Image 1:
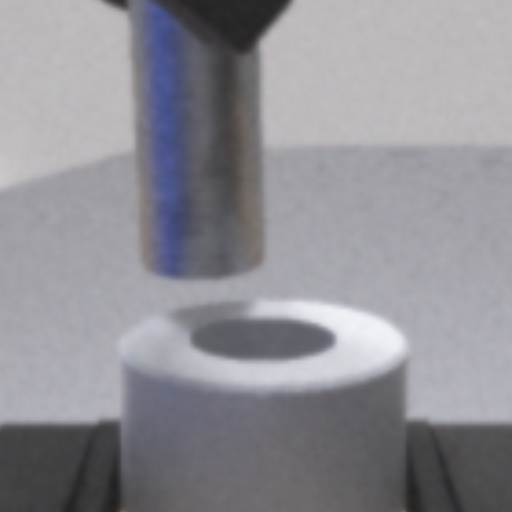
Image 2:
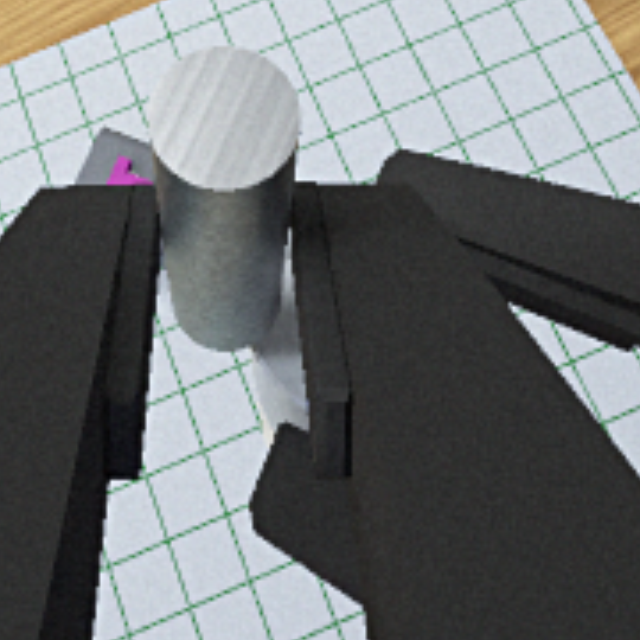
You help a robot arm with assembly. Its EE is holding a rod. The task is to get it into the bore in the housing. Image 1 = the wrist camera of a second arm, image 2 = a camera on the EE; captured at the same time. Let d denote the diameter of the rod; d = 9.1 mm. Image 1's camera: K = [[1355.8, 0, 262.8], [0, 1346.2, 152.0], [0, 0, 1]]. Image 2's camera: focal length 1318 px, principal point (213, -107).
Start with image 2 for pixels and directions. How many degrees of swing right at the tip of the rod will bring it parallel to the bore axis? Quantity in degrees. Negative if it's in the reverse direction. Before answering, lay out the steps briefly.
Tip at (225, 295)
30 mm back along its center line: (224, 160)
If it were straight, that would be at (195, 137)
The difference has a component of 27.5 px right
At about 15.65 px/mm, that's 27.5 / 15.65 = 1.8 mm
Its rear end leans asin(1.8 / 30) = 3° that way, so its tip points left
So: +3
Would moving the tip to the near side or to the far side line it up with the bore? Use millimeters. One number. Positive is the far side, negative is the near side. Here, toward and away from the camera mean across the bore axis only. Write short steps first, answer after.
Image 2: tip at (225, 295), bore at (356, 304)
Image 1: tip at (203, 259), bore at (263, 338)
Let g be the gap along the axis, d the offset away from image 2's camera, and s the offset to the right in image 2
s ≈ -10.8 mm
In image 2 it looks -0.2 mm out along the axis: 0.32 g + 0.94 d + 0.14 s = -0.2
In image 1 it looks 5.7 mm out along the axis: 0.95 g + 0.13 d - 0.27 s = 5.7
Solving: g = 2.9 mm, d = 0.4 mm
So: -0.4
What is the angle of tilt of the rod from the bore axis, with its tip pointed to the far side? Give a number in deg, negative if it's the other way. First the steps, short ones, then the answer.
If it were straight, the rod would be seen about 19° from end-on
It's seen about 16° from end-on
Its rear end leans 19 - 16 = 3° to the near side, so its tip points to the far side
So: +3
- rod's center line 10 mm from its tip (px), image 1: (198, 126)
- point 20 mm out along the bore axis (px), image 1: (263, 36)
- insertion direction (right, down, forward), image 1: [0.00, 0.99, 0.17]
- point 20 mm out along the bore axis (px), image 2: (361, 211)
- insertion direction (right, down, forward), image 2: [0.07, 0.58, 0.81]
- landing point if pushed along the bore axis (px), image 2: (228, 307)
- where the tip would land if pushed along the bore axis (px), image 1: (203, 297)
